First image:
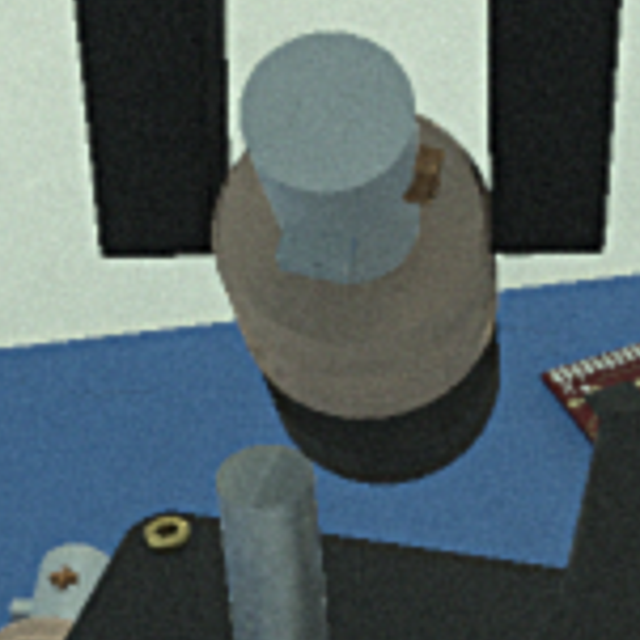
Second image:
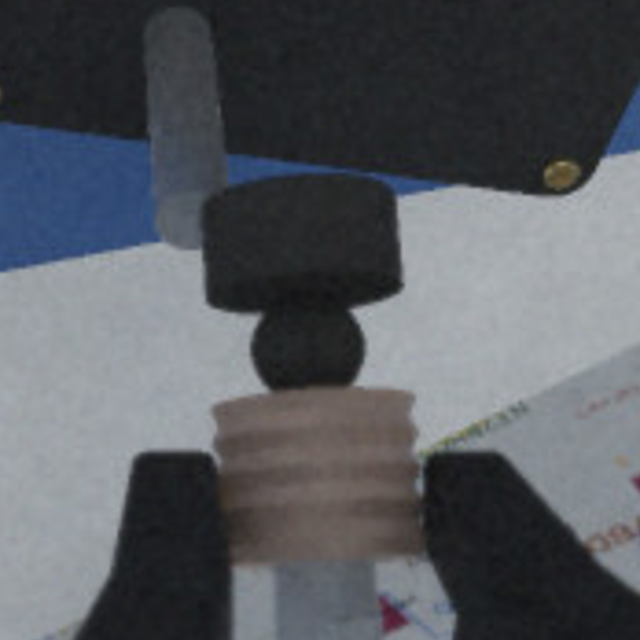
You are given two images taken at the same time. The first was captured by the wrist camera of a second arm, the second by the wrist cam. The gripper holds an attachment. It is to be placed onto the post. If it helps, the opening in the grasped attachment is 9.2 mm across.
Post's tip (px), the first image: x=265, y=475
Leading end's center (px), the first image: x=386, y=375
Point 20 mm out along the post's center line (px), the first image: x=246, y=289
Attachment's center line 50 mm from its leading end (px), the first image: x=336, y=149
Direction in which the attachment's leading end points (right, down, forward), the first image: [-0.02, 0.37, 0.93]
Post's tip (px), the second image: x=193, y=221
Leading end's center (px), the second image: x=297, y=201
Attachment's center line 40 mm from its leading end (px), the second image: x=325, y=591
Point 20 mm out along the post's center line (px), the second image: x=205, y=349
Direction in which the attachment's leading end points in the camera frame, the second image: [-0.05, -0.98, 0.20]
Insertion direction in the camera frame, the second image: [-0.03, -0.69, 0.72]
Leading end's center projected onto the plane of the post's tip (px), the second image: x=291, y=167
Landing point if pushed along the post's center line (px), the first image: x=389, y=425

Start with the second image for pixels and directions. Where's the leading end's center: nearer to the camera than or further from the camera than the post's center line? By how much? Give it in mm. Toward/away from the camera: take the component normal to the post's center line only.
Nearer, 5.6 mm

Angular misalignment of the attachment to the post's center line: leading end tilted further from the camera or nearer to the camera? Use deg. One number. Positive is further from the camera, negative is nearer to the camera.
-34

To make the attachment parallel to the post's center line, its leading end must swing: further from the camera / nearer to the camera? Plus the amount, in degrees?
Further, 34 degrees

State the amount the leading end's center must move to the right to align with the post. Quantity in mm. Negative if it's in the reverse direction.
-11.1

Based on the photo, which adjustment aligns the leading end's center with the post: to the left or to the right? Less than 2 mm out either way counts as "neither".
Left

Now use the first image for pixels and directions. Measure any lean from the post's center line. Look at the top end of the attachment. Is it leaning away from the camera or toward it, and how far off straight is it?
Toward the camera, 34 degrees

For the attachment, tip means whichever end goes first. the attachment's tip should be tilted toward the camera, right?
yes
